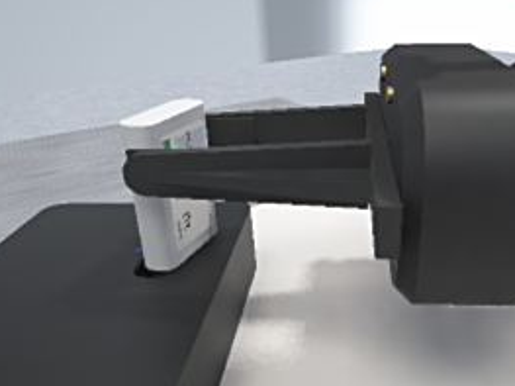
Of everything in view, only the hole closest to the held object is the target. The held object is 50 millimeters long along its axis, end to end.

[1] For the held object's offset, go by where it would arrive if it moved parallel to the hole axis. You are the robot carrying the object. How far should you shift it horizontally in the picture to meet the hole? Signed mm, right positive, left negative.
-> -6.3 mm
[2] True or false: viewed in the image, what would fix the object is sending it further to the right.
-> False
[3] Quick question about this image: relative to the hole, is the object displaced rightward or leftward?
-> It's displaced rightward.
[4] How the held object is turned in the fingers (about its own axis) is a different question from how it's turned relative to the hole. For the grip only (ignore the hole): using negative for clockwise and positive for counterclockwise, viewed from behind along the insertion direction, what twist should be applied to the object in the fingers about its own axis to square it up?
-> 16°
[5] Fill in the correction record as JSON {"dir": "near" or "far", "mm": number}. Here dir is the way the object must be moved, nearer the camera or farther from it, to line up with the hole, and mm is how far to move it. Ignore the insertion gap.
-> {"dir": "far", "mm": 3.2}
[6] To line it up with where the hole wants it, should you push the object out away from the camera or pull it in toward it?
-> Push out
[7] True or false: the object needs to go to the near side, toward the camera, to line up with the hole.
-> False
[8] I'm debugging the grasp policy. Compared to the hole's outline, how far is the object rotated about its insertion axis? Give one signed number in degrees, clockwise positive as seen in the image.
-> 16°
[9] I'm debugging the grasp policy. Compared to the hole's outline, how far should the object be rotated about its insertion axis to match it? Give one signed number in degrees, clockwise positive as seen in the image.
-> -16°
